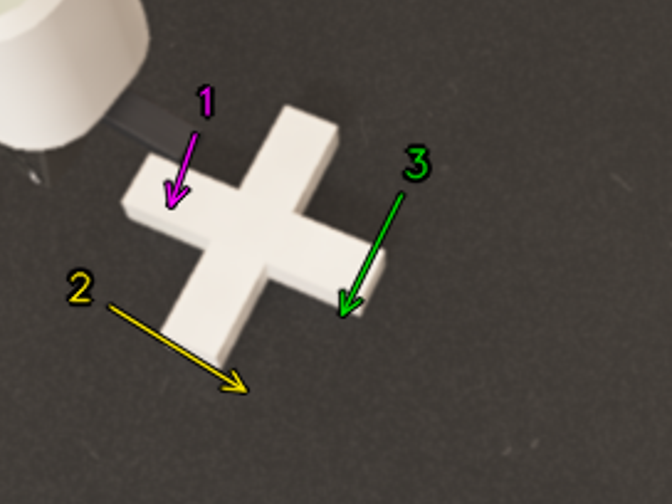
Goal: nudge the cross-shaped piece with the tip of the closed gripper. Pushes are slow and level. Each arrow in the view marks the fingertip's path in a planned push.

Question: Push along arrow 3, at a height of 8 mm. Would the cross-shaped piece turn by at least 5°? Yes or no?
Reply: Yes
